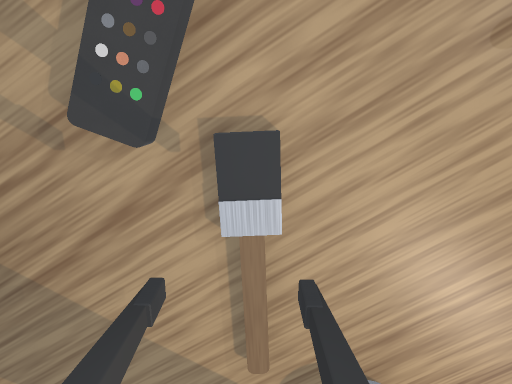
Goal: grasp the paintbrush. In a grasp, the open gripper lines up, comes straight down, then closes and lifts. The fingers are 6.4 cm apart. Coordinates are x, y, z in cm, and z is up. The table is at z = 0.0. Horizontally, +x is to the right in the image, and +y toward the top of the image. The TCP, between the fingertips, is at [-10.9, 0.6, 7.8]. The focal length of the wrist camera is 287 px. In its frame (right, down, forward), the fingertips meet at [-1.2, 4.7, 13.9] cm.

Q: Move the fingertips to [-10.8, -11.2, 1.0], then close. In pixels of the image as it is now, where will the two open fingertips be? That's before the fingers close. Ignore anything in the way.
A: [204, 362] and [281, 363]

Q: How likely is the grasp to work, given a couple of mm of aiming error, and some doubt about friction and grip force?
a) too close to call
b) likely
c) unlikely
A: a

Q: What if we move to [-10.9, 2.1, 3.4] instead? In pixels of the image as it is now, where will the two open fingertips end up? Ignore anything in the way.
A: [184, 223] and [289, 225]

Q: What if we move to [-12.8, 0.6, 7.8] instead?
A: [128, 287] and [260, 289]
